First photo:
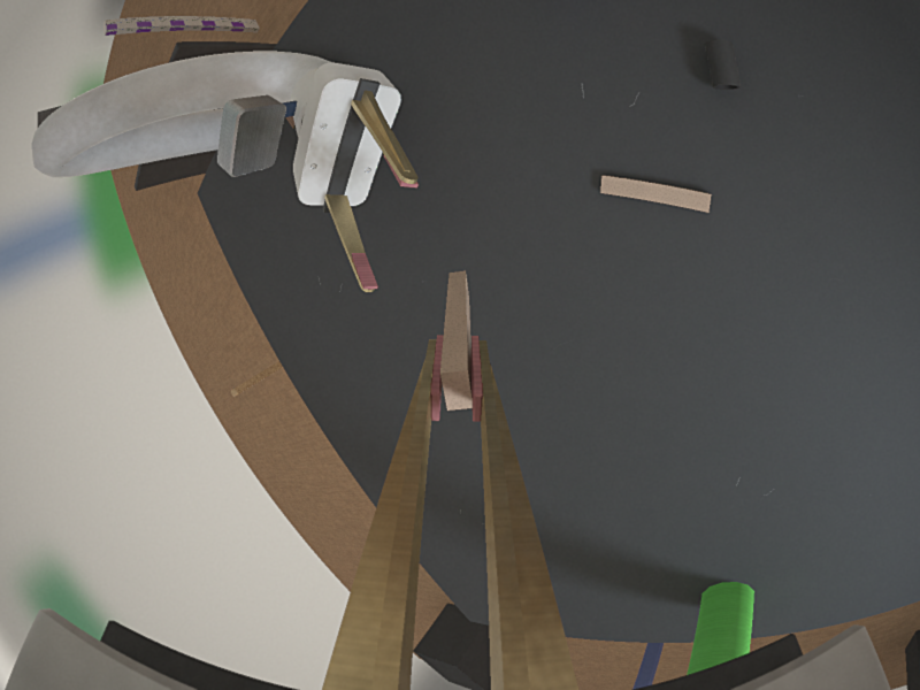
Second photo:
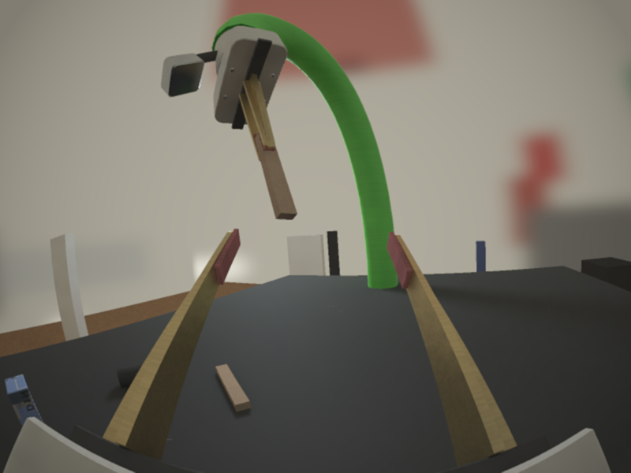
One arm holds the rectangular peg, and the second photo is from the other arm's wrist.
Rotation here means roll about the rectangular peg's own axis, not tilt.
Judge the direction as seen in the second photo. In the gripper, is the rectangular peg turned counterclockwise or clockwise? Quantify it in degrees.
8.8 degrees clockwise
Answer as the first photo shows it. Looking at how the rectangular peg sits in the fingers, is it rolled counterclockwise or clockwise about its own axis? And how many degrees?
8.8 degrees counterclockwise
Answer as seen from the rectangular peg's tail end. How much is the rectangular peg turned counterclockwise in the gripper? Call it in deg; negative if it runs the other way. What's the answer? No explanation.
8.8
